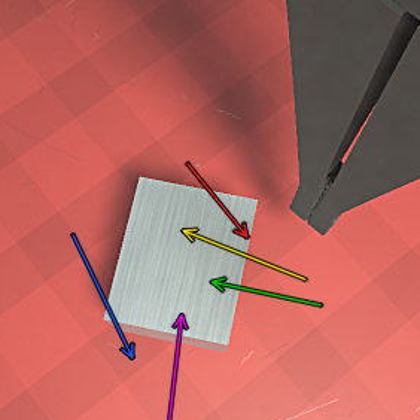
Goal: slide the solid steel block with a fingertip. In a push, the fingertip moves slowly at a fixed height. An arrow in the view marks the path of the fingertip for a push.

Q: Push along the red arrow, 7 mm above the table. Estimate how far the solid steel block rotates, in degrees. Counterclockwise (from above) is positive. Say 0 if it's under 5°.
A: -22
